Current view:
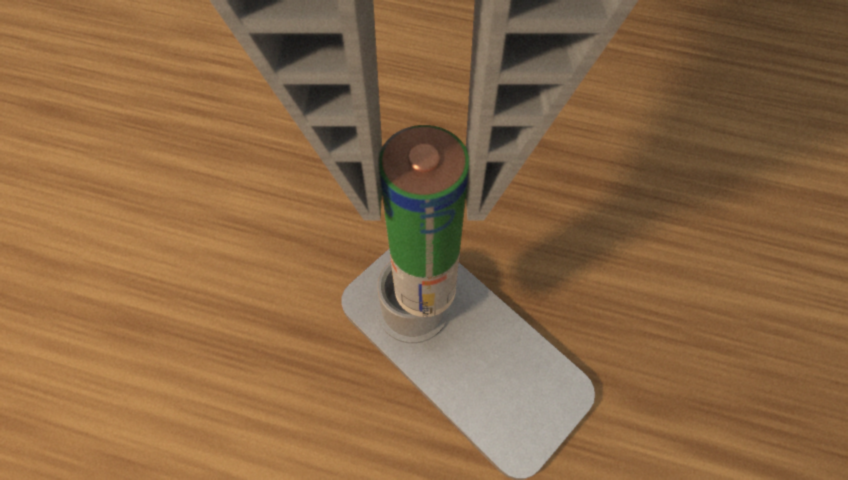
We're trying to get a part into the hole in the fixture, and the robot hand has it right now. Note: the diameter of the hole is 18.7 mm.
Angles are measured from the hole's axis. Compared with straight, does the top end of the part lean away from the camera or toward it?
away

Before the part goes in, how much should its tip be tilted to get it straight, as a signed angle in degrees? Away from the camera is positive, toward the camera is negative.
+2°

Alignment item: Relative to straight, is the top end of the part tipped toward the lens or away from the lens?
The top end is tipped 2° away from the lens.

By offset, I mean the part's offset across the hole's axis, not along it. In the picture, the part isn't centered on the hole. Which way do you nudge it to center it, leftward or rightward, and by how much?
Leftward, 4 mm

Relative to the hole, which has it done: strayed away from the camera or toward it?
toward

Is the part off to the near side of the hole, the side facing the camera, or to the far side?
near
